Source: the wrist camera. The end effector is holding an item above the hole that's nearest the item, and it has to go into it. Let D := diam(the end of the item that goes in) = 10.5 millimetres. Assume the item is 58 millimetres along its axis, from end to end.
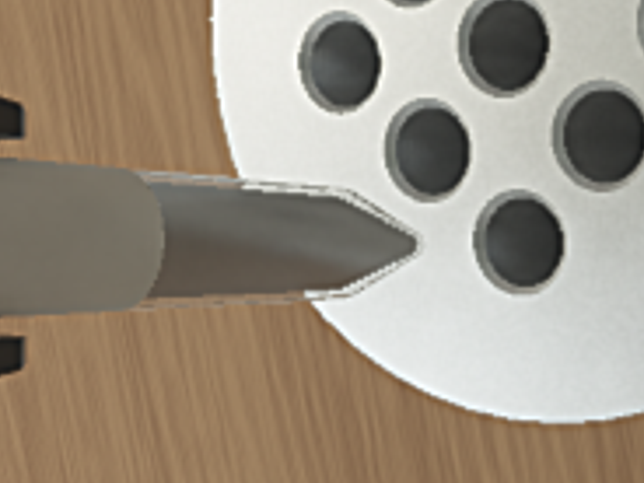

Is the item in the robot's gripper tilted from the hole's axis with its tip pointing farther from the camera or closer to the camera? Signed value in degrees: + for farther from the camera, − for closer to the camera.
-5.5
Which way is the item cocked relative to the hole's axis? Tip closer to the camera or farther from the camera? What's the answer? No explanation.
closer
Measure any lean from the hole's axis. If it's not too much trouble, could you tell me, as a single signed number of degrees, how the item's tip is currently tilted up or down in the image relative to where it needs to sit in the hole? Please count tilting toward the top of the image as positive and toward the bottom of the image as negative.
-5.0°
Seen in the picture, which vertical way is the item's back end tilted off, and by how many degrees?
Up, 5.0°
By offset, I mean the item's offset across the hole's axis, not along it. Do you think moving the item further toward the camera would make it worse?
Yes
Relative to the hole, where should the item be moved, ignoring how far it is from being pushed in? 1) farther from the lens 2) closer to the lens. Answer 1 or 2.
1
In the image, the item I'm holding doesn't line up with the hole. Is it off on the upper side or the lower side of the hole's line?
upper
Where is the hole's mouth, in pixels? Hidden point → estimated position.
(519, 242)
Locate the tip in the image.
(415, 244)
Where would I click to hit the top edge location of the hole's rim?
(513, 197)
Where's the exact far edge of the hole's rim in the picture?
(479, 246)
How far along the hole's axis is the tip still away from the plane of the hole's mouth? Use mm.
21.1 mm
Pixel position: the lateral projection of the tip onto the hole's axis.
(403, 255)
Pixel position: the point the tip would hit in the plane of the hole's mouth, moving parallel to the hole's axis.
(529, 234)
